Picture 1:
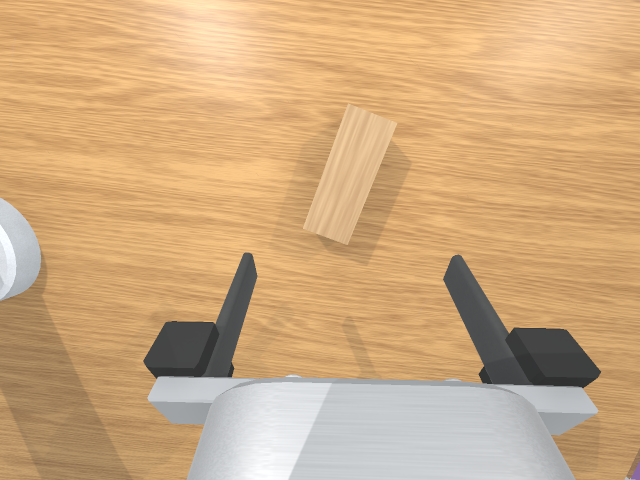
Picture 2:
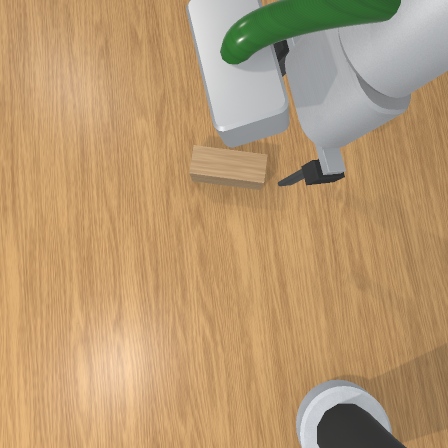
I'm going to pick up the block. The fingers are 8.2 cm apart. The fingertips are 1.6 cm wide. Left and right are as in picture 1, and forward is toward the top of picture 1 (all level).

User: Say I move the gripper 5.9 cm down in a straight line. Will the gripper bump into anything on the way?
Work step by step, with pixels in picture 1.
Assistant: Path of the gripper's tip: (350, 266) to (342, 237)
Height above the table: 8.7 cm to 2.8 cm
Nothing is in the way.
Answer: No
